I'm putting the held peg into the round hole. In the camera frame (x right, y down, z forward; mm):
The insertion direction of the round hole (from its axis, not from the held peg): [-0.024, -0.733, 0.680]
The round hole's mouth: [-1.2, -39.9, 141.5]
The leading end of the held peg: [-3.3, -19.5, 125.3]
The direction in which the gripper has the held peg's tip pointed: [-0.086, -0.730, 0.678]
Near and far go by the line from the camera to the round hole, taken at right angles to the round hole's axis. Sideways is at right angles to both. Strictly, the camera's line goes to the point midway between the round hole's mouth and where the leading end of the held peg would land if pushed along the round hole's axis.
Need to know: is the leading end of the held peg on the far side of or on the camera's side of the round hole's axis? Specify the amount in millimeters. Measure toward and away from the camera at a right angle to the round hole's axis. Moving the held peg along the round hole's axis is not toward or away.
Far side, 2.0 mm
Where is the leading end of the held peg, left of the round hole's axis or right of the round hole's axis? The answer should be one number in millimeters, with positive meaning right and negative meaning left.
-2.8
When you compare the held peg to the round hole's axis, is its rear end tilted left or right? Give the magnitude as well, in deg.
Right, 3.6°
